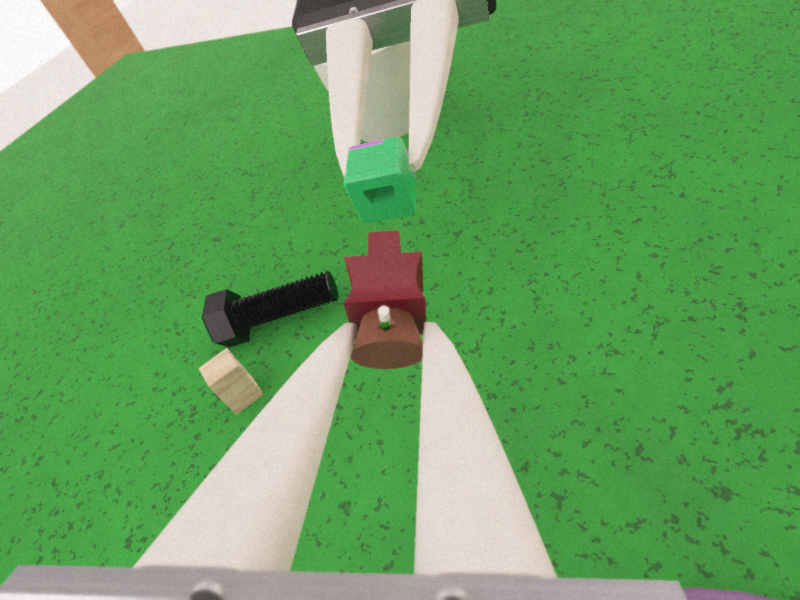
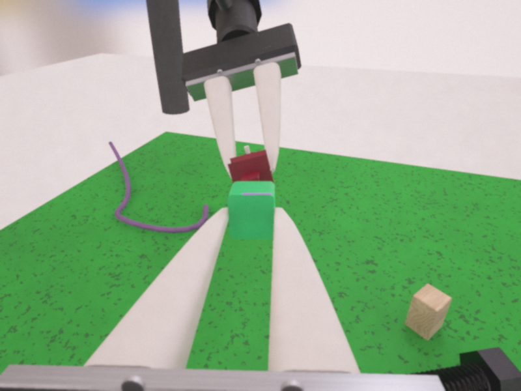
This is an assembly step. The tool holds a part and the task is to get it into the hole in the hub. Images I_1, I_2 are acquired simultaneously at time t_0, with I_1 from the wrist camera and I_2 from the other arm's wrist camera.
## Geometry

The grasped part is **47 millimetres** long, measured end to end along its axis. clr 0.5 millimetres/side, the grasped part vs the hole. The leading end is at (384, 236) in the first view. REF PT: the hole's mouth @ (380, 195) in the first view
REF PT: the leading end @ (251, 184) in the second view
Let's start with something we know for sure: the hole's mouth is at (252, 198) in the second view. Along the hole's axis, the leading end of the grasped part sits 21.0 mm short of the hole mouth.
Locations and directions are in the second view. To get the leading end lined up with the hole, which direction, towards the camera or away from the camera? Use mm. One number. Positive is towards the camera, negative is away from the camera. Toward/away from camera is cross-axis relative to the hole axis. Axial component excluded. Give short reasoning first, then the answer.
The second view: leading end at (251, 184), hole at (252, 198)
The first view: leading end at (384, 236), hole at (380, 195)
Let g be the gap along the axis, d the offset away from the second view's camera, and s the offset to the right in the second view
s ≈ -2.4 mm
In the second view it looks 7.6 mm out along the axis: 0.39 g - 0.92 d - 0.01 s = 7.6
In the first view it looks 14.6 mm out along the axis: 0.72 g + 0.58 d + 0.38 s = 14.6
Solving: g = 21.0 mm, d = 0.7 mm
Answer: 0.7
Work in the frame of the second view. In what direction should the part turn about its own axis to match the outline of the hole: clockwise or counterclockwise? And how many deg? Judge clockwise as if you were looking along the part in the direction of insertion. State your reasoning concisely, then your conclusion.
Across its leading end, its midline runs from (242, 187) to (259, 182)
Matched to the hole, that would run from (242, 185) to (259, 184)
So it's rolled about 13° clockwise
Answer: 13 degrees counterclockwise
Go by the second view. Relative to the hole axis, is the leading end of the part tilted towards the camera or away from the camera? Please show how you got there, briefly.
Leading end at (251, 184)
30 mm back along its center line: (252, 172)
If it were straight, that would be at (254, 169)
The difference has a component of 3.4 px away from the camera
At about 1.38 px/mm, that's 3.4 / 1.38 = 2.5 mm
Its back end leans asin(2.5 / 30) = 5° that way, so its leading end points towards the camera
Answer: Towards
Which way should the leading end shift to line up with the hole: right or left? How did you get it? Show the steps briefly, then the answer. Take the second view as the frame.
Leading end at (251, 184), hole at (252, 198)
Gap along the axis ≈ 21.0 mm
Pushed straight in, it lands at (248, 198)
Its miss has a component of 4.3 px left
Scale that way ≈ 1.82 px/mm
Offset = 4.3 / 1.82 = 2.4 mm
Answer: Right
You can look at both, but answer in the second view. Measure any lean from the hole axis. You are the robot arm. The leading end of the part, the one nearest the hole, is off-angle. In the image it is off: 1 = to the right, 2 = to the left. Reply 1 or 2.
1
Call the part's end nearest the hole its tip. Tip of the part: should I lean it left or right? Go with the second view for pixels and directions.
Left.
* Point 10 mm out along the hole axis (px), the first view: (379, 214)
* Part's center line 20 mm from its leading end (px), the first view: (386, 283)
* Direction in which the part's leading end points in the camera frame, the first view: [-0.04, -0.86, 0.50]
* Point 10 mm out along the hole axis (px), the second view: (253, 191)
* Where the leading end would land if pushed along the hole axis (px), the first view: (386, 194)
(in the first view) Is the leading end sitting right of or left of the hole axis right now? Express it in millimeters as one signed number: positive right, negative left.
2.4
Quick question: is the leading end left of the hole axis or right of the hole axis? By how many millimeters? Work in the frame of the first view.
2.4 mm right
